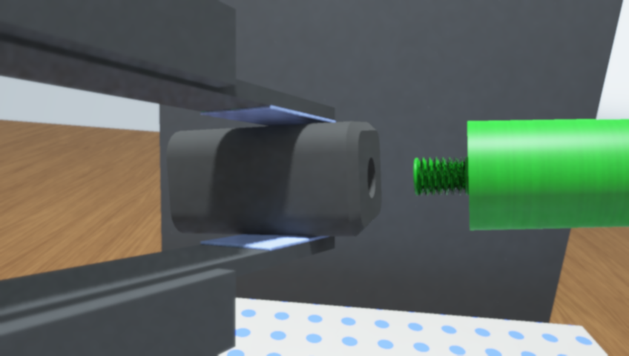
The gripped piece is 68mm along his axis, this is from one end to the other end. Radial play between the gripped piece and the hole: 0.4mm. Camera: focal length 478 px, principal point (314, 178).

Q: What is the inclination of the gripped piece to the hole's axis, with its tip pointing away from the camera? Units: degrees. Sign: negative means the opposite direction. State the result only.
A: 0.0
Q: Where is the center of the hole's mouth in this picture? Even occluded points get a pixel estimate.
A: (371, 177)
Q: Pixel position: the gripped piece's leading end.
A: (415, 176)
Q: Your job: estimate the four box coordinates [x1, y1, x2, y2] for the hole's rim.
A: [367, 157, 375, 198]
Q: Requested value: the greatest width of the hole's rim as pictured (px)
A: 41 px
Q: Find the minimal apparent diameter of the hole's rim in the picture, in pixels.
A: 8 px
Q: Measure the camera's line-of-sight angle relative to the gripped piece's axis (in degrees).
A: 83.9°
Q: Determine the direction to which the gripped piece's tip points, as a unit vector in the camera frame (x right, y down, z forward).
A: [-0.95, 0.02, 0.31]
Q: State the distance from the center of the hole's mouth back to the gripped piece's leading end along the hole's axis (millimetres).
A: 11 mm
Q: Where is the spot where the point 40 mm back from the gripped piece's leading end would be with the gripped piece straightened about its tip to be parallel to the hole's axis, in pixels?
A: (592, 173)
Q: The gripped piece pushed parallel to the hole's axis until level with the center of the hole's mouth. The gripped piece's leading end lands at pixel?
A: (371, 177)
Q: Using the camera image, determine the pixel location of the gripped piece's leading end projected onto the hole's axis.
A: (415, 176)
